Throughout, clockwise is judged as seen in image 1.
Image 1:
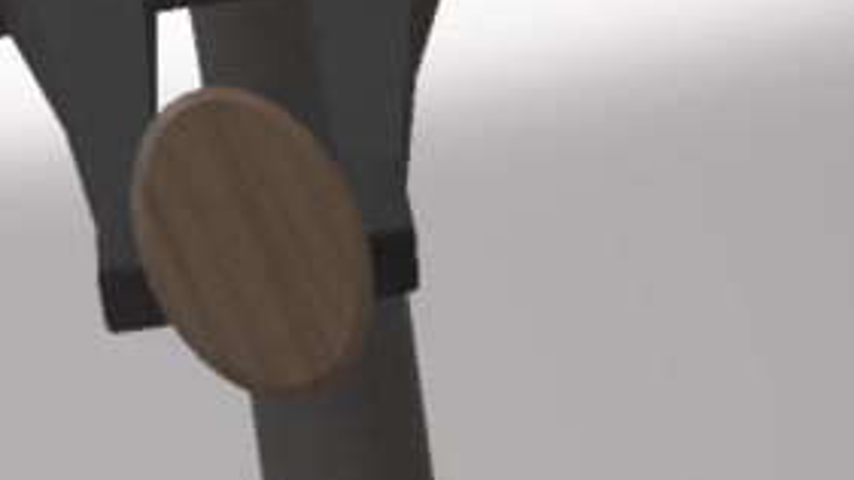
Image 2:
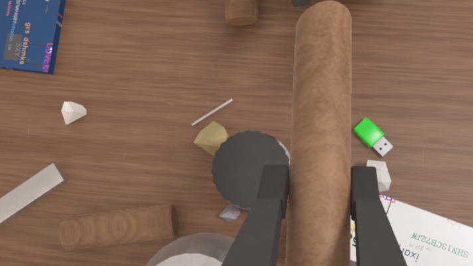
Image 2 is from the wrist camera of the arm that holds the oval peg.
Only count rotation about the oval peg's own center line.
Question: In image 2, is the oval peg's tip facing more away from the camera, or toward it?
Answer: Away
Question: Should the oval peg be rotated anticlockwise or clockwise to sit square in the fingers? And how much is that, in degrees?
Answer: Clockwise, 17 degrees
